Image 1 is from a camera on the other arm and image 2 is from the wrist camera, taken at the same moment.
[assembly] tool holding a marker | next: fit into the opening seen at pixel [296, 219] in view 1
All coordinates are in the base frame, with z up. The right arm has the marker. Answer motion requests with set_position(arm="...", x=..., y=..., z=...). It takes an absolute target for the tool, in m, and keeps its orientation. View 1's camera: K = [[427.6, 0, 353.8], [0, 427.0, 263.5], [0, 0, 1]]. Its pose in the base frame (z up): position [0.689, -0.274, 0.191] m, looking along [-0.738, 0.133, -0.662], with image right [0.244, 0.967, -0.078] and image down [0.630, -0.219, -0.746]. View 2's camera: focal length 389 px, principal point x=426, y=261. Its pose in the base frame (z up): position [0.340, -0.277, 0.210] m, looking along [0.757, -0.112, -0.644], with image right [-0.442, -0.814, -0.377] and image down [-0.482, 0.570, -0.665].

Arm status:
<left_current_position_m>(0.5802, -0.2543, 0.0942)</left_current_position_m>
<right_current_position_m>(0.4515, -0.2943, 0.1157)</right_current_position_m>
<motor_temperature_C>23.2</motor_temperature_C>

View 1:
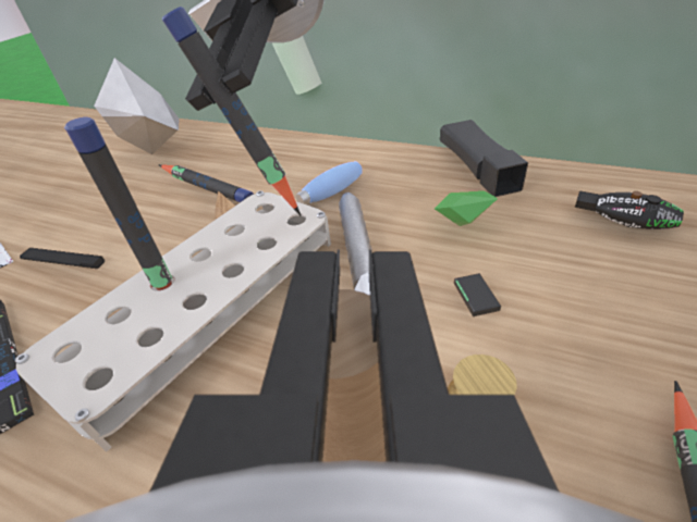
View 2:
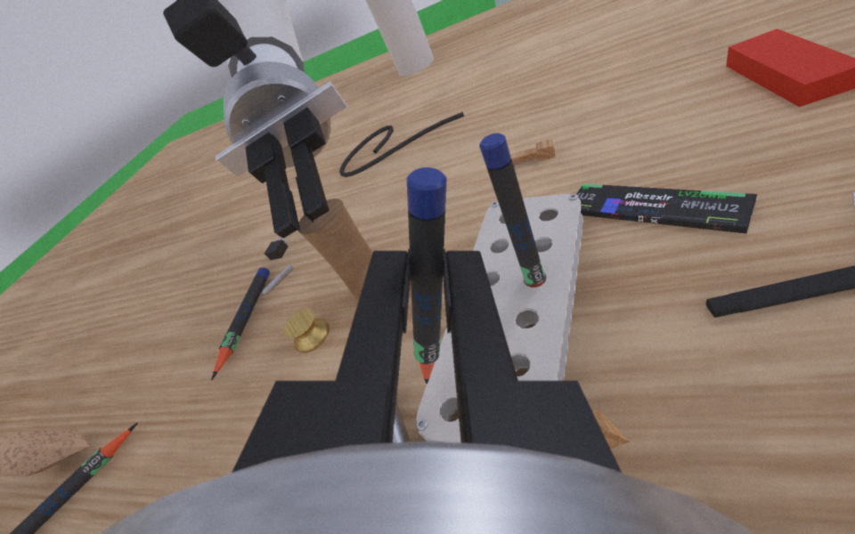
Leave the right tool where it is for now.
set_position(arm="right", x=0.4515, y=-0.2943, z=0.1157)

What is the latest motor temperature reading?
23.2 C
